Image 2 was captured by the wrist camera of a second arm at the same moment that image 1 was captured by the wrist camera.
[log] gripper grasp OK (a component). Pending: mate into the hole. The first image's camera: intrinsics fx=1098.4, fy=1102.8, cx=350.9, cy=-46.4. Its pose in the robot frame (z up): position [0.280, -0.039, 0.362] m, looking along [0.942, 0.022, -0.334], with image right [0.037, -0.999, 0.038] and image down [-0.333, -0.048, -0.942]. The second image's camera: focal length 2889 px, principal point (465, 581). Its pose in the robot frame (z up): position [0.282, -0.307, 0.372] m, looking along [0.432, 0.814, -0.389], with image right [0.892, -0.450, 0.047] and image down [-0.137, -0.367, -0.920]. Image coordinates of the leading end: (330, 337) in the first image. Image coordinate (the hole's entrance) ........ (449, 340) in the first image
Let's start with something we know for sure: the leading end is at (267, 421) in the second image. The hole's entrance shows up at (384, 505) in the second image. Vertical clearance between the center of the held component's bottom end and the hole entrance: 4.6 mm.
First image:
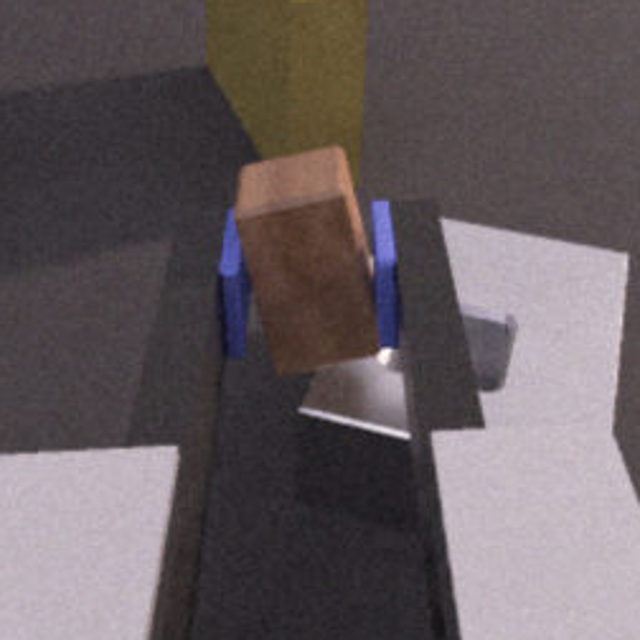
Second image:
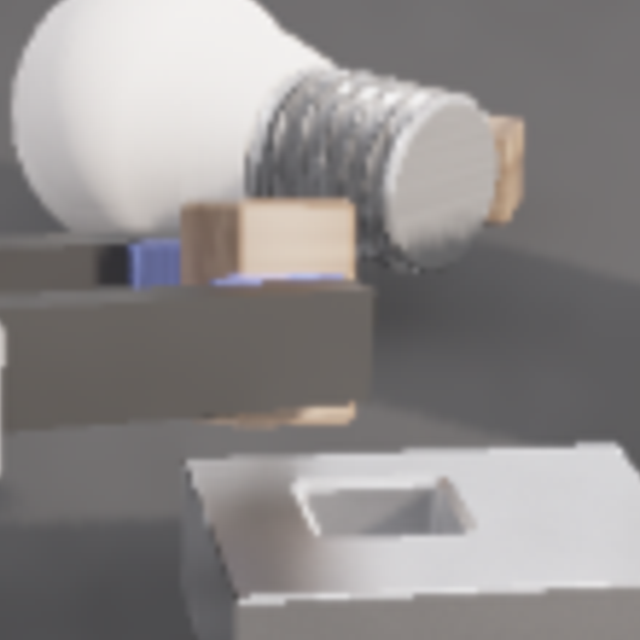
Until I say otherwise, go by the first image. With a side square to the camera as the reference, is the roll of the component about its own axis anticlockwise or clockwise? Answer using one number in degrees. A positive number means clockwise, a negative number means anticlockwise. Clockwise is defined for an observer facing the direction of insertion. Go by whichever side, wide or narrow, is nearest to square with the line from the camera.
7
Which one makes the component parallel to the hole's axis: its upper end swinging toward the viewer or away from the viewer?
Toward
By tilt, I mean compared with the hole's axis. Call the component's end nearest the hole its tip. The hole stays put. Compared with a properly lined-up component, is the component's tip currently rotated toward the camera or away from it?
The tip is rotated 4° toward the camera.
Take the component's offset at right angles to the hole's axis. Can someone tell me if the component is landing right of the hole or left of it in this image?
It's landing left of it.
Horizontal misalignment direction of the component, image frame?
left
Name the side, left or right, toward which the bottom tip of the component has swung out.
right
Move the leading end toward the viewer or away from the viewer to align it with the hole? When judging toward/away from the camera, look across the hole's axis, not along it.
Away
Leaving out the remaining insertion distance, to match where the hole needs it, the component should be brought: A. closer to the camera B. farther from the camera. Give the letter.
B
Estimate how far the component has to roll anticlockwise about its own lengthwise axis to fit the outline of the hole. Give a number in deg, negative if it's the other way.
-19
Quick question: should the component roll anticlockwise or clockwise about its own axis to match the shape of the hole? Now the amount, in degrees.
19° clockwise
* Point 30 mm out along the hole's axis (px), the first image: (465, 151)
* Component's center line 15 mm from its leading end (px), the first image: (304, 237)
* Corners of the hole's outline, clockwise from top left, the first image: (409, 296), (512, 318), (495, 389), (383, 364)
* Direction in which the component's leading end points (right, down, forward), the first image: [0.22, 0.95, 0.24]
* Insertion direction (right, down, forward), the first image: [-0.04, 0.94, 0.33]
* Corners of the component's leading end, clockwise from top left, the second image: (188, 419), (290, 415), (347, 423), (241, 427)
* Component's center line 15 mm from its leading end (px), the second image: (266, 282)
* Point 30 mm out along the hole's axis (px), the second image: (395, 231)
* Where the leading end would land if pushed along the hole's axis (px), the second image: (266, 460)
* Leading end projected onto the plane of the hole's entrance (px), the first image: (329, 365)
